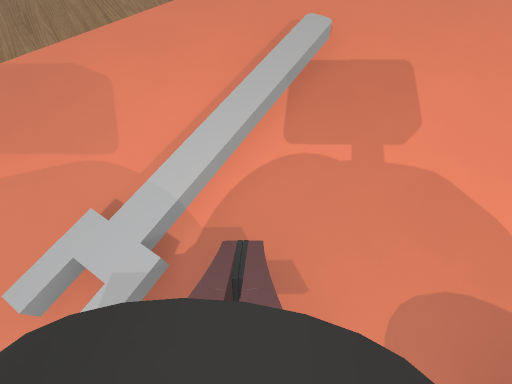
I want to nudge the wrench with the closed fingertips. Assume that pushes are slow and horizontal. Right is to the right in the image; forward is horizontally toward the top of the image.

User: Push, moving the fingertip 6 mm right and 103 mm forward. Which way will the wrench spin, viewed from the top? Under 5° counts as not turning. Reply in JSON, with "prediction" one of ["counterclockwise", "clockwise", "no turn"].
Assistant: {"prediction": "counterclockwise"}

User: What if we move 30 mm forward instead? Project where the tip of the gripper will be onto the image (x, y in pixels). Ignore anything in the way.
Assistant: [245, 187]

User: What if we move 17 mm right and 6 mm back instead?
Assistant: [286, 263]
